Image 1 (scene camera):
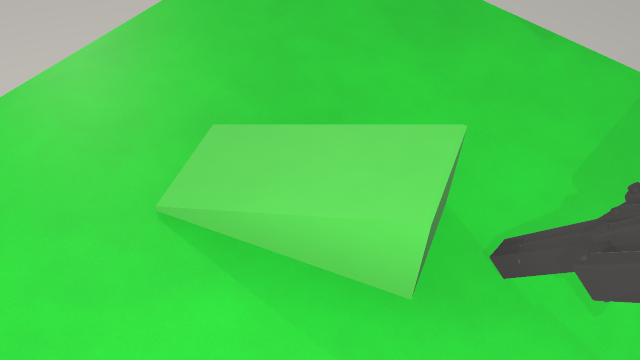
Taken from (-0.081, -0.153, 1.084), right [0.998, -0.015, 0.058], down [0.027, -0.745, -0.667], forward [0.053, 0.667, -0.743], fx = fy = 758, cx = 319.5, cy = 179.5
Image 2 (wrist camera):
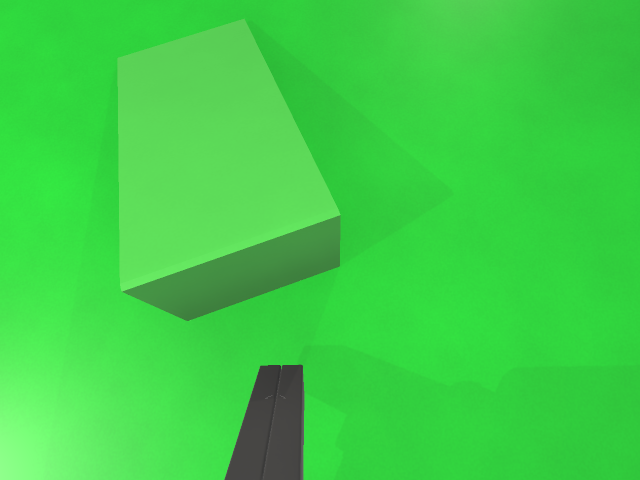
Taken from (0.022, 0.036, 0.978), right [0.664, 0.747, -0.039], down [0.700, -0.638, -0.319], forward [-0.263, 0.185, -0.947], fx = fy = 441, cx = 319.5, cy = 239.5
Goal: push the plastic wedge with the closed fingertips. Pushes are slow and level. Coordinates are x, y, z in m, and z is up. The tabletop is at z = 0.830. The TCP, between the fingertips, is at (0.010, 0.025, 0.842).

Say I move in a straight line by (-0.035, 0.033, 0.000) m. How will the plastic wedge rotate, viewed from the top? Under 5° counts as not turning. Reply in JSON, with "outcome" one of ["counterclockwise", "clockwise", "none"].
{"outcome": "counterclockwise"}

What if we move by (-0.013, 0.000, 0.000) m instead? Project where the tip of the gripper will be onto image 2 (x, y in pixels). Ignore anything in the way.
(255, 348)

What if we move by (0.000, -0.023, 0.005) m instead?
(215, 437)
